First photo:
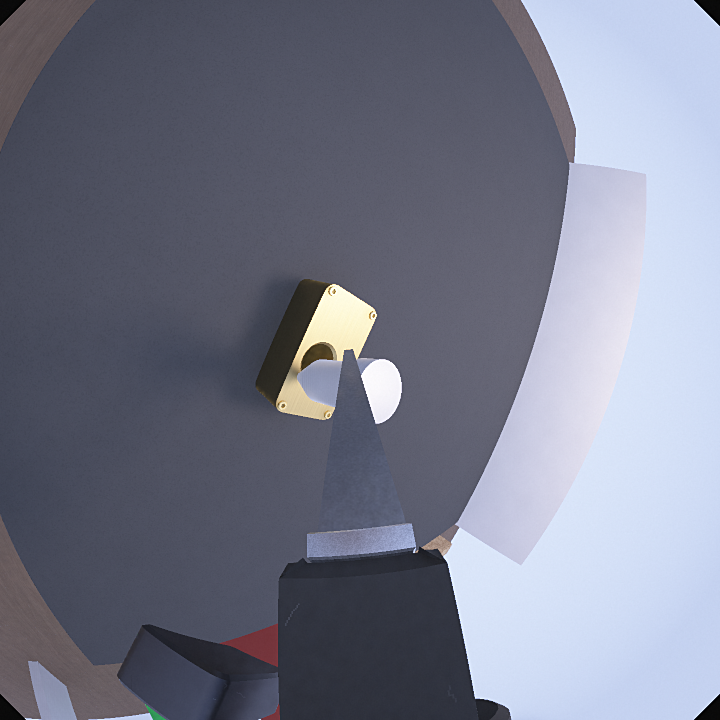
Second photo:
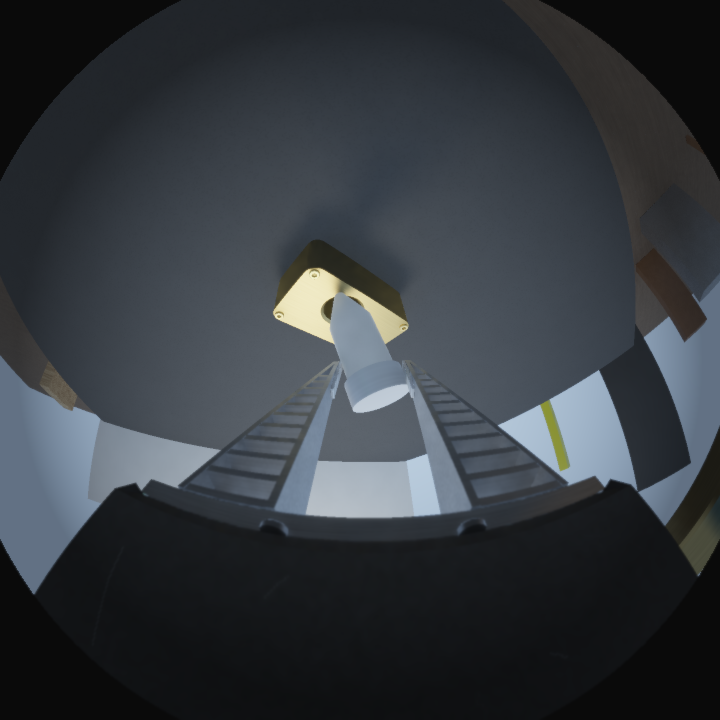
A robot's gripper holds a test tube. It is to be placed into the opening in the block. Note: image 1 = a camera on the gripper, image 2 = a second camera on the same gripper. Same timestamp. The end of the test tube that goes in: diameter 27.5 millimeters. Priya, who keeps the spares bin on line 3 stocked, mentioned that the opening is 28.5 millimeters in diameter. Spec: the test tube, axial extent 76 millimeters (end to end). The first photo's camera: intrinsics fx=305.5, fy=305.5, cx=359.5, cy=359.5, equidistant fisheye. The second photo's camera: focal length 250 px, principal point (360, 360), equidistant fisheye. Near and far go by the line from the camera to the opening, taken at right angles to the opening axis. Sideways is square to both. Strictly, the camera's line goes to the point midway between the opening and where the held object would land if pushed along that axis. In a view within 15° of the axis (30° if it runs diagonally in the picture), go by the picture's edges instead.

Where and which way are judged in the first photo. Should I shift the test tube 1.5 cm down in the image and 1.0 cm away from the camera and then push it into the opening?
Not yet. That move goes the wrong way. Swing the test tube's tail end 13° down in the image and 9° away from the camera, pivoting on its tip. Move the test tube 1.5 cm up in the image and 1.0 cm away from the camera. Then push it straight in.

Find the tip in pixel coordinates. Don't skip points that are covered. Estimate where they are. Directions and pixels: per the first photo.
(301, 377)

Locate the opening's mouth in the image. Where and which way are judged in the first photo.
(319, 363)

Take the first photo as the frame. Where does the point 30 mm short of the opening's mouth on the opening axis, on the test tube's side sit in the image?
(345, 378)

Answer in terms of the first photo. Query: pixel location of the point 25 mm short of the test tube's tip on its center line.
(321, 381)

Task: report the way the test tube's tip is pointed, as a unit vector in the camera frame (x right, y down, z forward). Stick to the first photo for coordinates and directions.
[-0.68, -0.05, 0.73]

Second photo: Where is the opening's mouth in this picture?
(342, 311)

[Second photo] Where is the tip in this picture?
(339, 296)

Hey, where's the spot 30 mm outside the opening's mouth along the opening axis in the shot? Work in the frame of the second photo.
(344, 344)

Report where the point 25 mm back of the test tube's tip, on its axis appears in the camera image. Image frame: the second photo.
(351, 324)

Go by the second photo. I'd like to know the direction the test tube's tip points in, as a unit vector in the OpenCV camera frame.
[-0.34, -0.84, 0.43]

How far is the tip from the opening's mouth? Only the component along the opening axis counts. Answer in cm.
0.2 cm

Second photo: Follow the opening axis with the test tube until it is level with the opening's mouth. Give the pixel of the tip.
(339, 293)

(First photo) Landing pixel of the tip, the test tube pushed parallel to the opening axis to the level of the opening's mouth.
(299, 375)

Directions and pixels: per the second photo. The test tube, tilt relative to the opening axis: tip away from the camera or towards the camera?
towards

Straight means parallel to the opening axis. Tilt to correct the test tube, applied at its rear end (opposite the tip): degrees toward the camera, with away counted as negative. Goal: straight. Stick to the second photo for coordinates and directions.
5°

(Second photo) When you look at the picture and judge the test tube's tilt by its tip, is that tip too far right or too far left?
The tip is too far left.

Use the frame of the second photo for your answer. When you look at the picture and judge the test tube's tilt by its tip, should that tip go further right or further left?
The tip should go further right.

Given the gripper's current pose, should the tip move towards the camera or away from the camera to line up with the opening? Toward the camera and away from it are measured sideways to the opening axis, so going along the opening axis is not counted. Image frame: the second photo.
away
